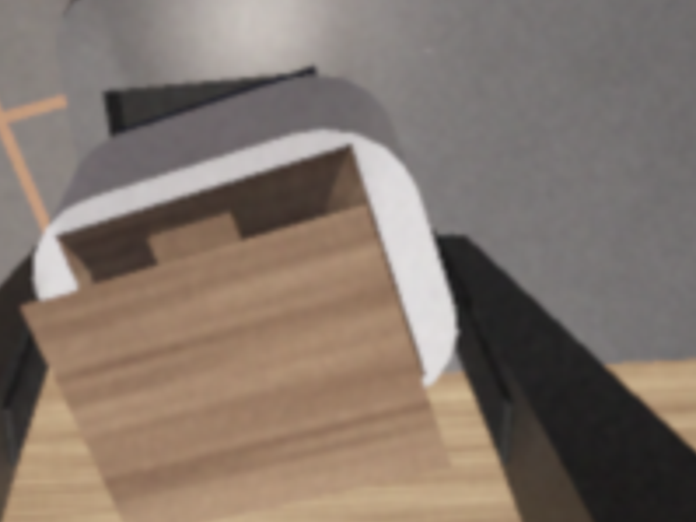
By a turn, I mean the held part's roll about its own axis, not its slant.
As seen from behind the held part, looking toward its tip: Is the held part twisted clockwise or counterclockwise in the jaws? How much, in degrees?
17° counterclockwise

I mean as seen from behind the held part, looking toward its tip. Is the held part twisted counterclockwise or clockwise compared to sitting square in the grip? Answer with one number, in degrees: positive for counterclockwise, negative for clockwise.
17
